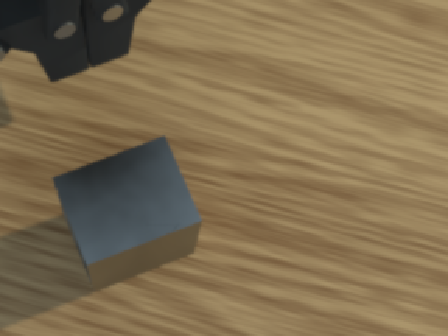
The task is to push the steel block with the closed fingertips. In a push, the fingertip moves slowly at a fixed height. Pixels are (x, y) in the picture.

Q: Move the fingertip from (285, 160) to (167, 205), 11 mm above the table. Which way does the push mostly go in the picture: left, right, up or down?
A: left

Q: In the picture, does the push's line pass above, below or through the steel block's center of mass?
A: Through it

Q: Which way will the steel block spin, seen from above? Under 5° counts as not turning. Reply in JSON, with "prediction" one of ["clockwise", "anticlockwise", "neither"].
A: {"prediction": "neither"}
